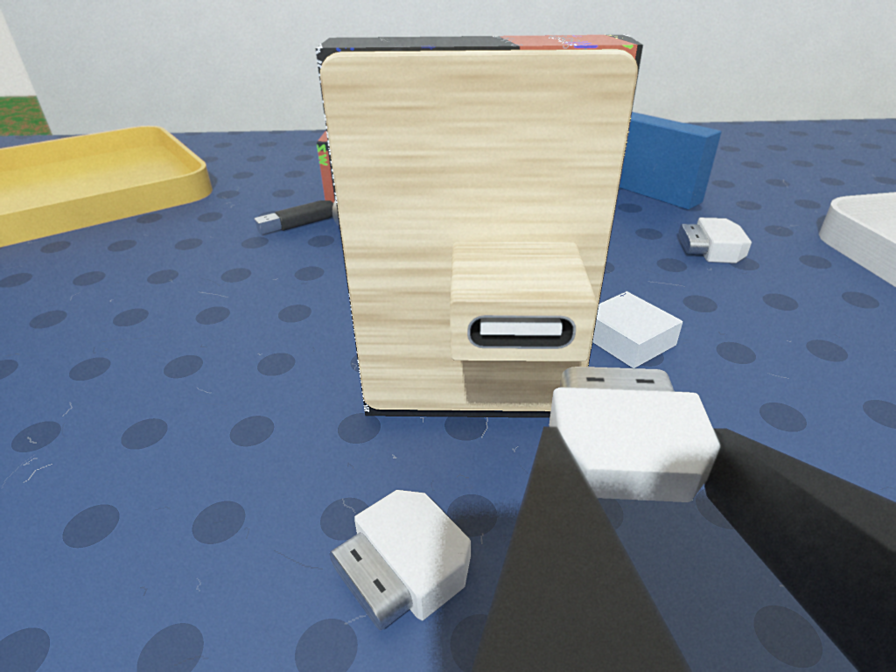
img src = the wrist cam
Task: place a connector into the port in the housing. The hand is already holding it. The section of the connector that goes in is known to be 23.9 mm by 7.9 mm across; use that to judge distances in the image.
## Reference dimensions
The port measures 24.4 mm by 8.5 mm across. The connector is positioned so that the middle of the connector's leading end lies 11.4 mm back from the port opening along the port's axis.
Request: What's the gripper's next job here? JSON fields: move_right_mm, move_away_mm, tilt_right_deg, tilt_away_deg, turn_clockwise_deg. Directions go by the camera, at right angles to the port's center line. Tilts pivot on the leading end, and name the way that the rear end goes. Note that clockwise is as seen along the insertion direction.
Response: {"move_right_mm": -17.9, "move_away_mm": -10.7, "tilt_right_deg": 3, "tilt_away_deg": 0, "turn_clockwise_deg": 0}
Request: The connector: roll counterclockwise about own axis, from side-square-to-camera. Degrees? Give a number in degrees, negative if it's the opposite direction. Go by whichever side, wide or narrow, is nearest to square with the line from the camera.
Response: -19
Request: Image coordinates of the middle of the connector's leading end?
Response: [613, 380]
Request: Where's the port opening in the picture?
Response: [521, 332]
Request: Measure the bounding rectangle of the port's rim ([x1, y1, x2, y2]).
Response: [469, 317, 573, 346]
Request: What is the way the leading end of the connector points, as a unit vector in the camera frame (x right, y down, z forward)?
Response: [0.07, -0.59, 0.81]
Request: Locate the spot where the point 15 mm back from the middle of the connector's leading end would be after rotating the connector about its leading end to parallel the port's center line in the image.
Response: [629, 428]
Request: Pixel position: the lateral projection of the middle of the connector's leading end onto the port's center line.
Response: [525, 362]
